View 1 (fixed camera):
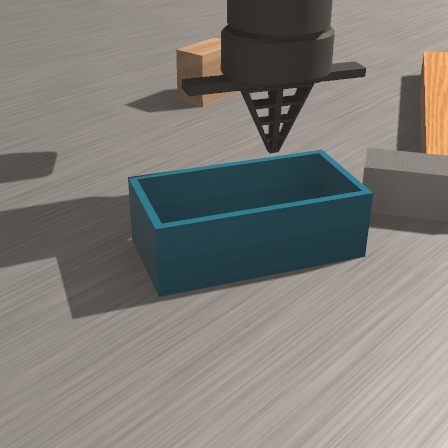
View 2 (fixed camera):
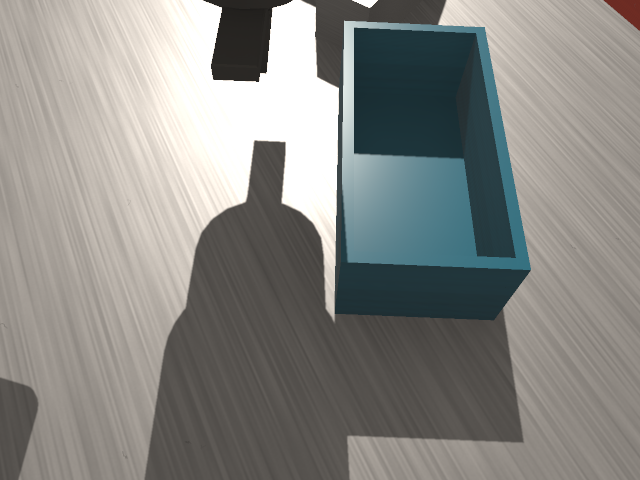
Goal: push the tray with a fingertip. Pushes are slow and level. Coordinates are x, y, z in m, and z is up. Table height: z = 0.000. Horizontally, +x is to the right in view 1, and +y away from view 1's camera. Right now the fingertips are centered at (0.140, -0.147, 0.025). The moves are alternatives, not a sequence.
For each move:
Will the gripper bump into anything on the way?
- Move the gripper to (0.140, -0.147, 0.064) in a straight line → No.
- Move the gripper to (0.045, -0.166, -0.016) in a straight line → Yes.
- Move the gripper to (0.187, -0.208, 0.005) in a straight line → Yes.
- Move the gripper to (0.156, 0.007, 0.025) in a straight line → No.
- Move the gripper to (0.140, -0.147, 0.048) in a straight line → No.
